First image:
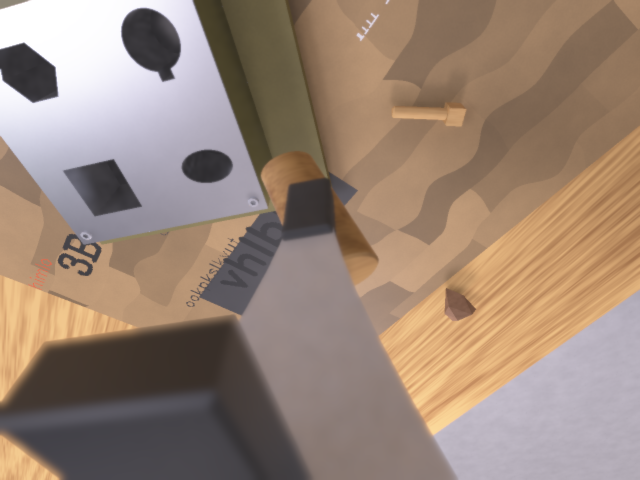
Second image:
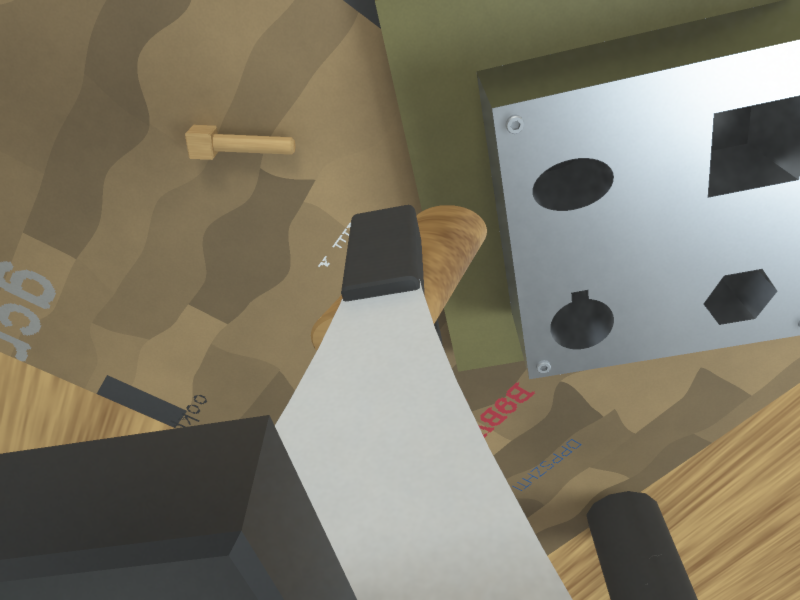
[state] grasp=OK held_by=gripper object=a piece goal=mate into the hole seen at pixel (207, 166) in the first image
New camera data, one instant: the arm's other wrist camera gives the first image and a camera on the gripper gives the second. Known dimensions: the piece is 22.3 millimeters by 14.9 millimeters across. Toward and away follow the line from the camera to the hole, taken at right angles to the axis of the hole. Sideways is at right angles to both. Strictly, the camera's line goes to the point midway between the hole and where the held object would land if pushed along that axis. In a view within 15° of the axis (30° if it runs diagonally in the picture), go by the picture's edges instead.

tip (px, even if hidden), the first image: (287, 167)
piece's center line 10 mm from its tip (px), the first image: (294, 181)
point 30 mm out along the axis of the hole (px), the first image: (189, 202)
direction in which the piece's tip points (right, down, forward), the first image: [-0.34, -0.64, 0.69]
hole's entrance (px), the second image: (572, 185)
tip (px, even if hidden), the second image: (448, 229)
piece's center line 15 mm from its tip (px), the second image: (432, 250)
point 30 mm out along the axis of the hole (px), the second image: (601, 233)
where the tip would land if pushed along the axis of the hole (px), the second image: (445, 206)
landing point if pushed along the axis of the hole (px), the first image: (289, 152)
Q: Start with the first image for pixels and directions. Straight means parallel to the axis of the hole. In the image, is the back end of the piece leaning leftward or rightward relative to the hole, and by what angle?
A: Rightward, 20°
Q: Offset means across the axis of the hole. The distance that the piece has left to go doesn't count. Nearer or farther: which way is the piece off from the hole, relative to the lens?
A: Nearer
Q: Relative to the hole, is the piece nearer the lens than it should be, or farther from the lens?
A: Nearer
